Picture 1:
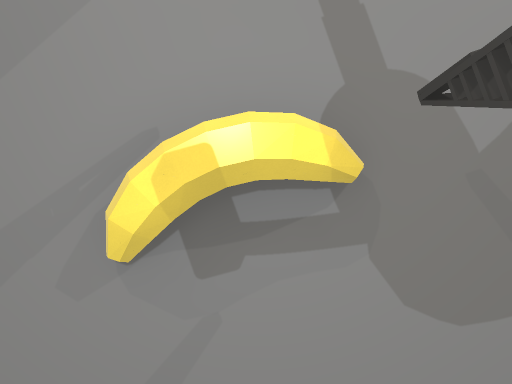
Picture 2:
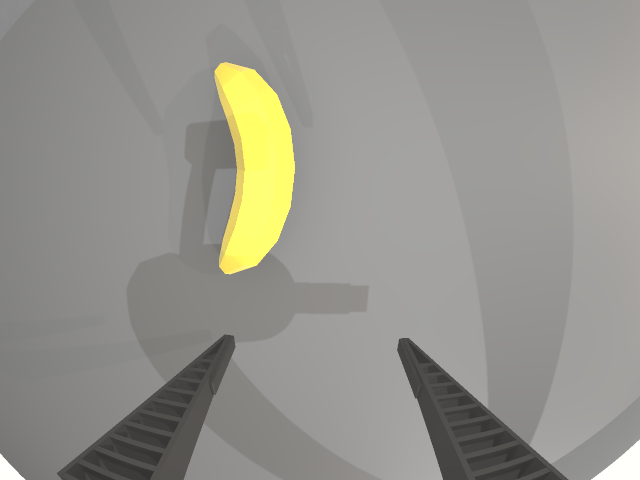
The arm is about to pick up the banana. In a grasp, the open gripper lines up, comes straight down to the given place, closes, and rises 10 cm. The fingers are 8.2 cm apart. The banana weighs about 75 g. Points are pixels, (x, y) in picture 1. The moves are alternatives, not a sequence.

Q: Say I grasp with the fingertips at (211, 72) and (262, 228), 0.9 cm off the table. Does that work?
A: Yes

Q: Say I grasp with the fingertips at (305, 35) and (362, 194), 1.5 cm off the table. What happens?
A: It slips out as the fingers close.

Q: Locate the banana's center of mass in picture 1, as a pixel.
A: (220, 168)
